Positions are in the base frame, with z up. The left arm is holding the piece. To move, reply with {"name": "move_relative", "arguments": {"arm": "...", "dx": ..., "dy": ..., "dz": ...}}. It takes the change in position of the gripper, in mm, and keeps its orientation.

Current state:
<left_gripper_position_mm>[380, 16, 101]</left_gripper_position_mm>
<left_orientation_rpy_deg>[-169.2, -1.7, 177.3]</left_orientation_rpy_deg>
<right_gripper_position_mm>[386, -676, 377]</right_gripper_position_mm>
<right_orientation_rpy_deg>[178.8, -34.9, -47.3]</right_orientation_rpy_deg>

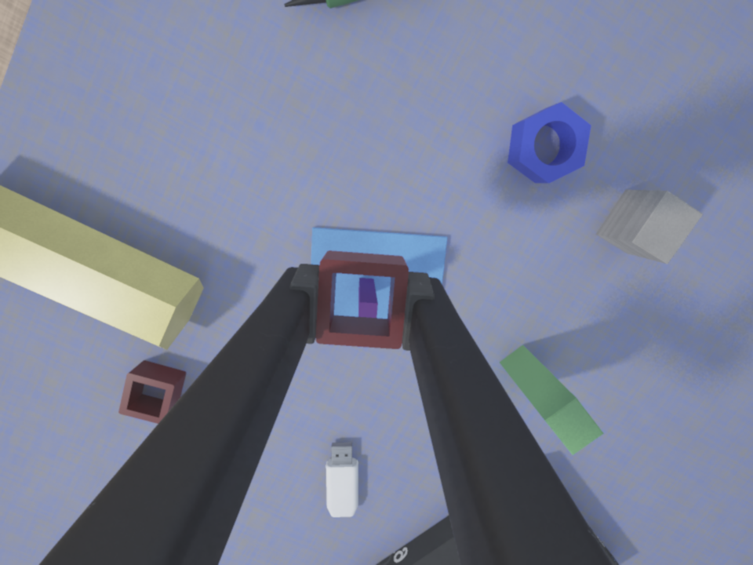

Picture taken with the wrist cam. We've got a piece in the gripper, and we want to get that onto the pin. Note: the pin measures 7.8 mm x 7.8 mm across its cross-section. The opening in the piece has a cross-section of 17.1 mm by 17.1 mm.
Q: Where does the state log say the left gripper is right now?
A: [380, 16, 101]
